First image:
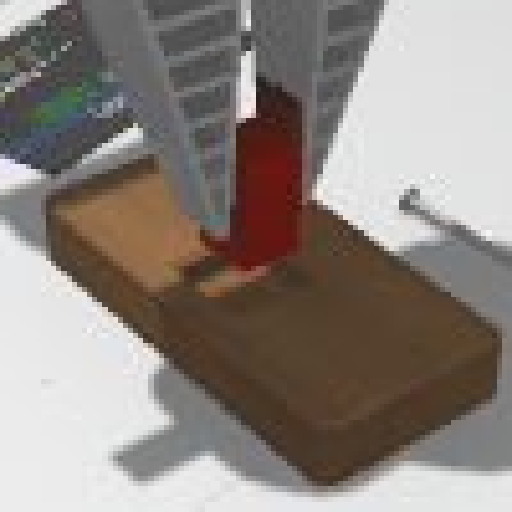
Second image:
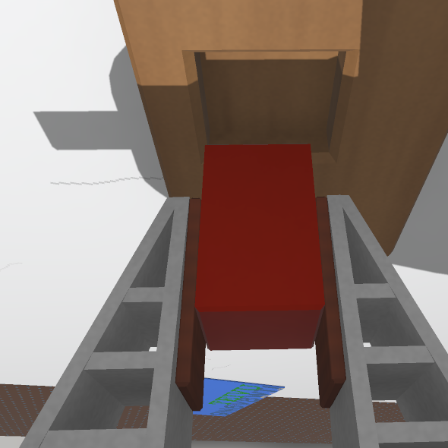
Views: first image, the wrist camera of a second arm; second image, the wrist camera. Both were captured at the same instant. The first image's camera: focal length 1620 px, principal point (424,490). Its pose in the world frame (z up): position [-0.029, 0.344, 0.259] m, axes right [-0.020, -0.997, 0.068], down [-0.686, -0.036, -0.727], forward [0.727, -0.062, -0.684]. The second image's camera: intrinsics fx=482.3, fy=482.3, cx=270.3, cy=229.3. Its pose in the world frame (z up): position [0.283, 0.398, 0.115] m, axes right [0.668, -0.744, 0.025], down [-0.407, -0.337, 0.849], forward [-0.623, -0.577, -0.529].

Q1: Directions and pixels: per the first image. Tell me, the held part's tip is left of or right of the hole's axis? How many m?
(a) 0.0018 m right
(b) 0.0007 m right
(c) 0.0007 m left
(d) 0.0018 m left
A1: b

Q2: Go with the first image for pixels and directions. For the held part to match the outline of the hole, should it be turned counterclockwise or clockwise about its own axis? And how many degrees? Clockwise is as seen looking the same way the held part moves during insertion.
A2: 0 degrees

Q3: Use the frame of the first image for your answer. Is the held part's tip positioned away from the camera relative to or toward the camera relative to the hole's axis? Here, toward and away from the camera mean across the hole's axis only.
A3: toward
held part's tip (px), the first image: (249,246)
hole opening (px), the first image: (246,270)
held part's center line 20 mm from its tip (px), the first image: (248,160)
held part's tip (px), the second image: (258,175)
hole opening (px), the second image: (269,114)
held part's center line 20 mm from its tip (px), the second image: (259,299)
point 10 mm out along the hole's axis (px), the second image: (271,165)
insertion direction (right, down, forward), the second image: [-0.02, -0.85, 0.53]
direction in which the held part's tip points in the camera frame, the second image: [-0.02, -0.85, 0.53]
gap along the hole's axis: 0.0087 m
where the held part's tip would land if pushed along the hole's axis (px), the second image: (257,131)
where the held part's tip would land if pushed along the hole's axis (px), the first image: (249,282)
